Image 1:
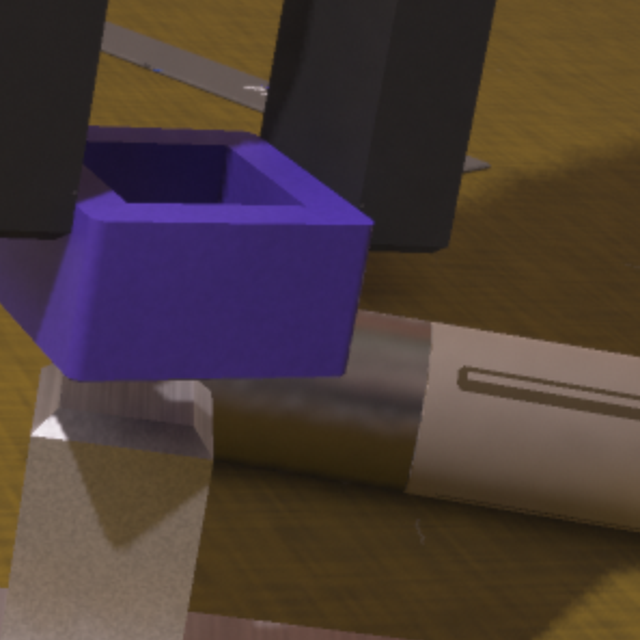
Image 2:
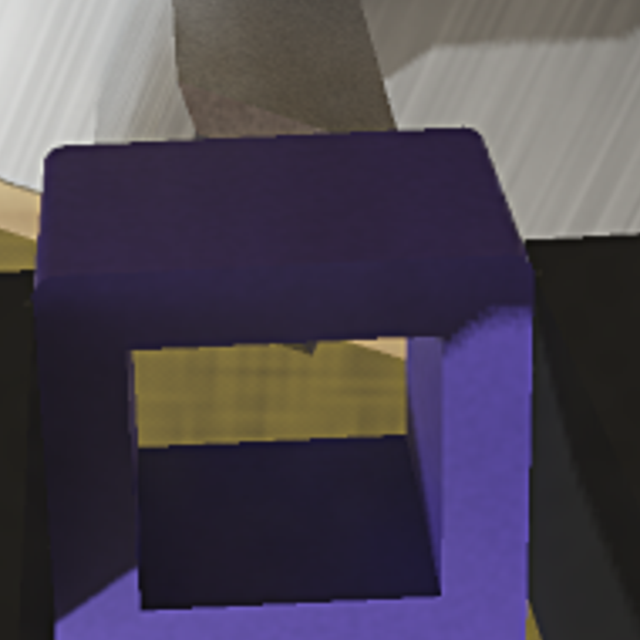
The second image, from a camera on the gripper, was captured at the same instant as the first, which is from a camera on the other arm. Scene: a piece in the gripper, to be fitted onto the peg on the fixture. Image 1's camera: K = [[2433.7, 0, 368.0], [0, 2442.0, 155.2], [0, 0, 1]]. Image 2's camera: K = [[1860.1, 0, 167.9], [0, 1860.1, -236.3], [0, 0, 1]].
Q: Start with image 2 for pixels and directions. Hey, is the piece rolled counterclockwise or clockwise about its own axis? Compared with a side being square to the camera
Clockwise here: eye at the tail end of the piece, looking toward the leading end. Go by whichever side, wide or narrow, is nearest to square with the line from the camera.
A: Clockwise
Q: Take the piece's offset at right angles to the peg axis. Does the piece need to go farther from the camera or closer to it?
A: Closer to the camera, by 2 mm.
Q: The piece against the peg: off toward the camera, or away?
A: away
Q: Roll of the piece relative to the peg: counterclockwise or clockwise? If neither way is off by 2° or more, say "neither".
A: Counterclockwise
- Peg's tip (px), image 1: (128, 391)
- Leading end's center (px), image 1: (154, 323)
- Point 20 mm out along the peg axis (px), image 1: (162, 175)
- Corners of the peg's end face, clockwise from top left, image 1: (65, 358), (193, 376), (193, 426), (58, 407)
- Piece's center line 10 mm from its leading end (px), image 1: (172, 214)
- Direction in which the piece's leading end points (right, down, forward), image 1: [-0.17, 0.95, 0.26]
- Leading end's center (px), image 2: (268, 325)
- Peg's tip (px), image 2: (248, 238)
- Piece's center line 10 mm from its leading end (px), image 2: (282, 431)
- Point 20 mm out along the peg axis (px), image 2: (272, 442)
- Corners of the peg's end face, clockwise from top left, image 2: (196, 132), (368, 190), (298, 340), (130, 285)
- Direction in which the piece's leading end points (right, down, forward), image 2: [-0.02, -0.30, 0.95]
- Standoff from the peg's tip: 7 mm
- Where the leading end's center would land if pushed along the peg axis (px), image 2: (260, 260)
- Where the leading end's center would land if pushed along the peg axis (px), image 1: (142, 398)
